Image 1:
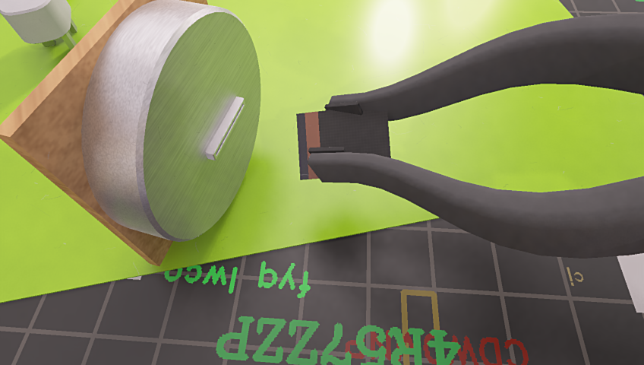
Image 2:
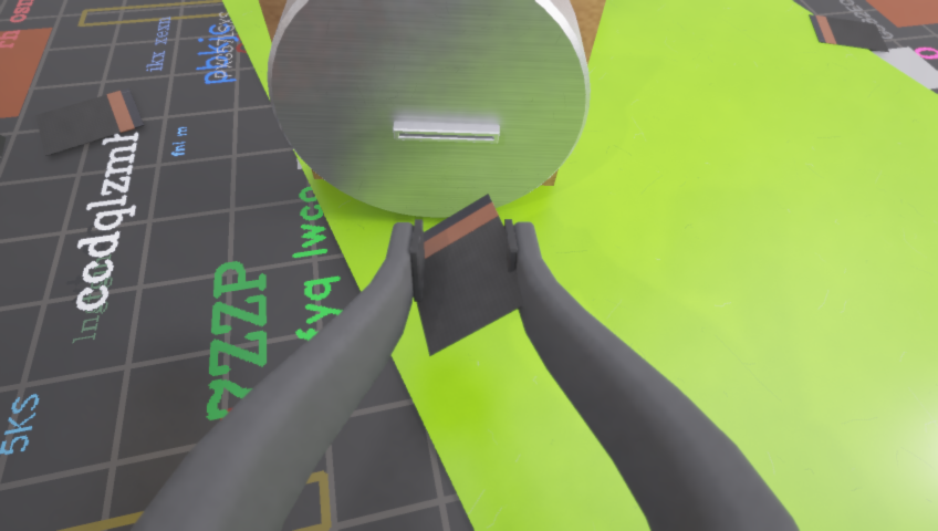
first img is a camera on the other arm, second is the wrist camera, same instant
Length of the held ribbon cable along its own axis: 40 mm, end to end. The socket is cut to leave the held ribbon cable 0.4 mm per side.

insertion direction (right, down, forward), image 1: [-0.96, -0.23, 0.17]
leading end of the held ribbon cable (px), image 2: (444, 220)
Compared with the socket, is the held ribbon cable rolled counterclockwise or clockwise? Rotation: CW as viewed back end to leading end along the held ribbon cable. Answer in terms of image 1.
counterclockwise
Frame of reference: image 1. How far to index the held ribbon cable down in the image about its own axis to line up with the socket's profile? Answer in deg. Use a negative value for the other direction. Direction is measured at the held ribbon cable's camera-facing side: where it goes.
-29
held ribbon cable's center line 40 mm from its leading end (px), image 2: (482, 326)
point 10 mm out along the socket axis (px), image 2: (445, 159)
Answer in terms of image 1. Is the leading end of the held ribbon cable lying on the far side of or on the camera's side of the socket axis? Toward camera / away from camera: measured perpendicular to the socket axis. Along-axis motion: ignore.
far side
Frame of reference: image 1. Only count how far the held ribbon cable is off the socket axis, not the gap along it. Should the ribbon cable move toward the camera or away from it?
toward
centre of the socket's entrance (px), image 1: (230, 128)
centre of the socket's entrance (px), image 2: (446, 136)
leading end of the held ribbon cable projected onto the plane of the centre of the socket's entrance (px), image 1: (231, 131)
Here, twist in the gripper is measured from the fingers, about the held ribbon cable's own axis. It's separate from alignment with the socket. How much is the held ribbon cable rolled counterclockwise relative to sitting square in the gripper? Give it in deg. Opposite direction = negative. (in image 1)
28
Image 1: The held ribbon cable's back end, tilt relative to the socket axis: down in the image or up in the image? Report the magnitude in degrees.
up, 18°
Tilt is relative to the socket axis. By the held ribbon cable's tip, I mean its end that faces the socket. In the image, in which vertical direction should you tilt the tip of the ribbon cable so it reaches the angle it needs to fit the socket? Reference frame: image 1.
Up
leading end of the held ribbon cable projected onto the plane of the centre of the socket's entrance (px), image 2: (446, 142)
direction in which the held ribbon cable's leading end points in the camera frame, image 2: [-0.26, -0.70, 0.67]
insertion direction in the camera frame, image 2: [-0.01, -0.84, 0.55]
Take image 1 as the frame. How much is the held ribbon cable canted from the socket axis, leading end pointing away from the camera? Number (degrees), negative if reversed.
1
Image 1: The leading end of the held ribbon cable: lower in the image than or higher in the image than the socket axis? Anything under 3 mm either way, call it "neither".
neither
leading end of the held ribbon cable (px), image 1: (298, 146)
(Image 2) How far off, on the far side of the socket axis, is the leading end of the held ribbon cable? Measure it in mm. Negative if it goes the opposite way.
2.5
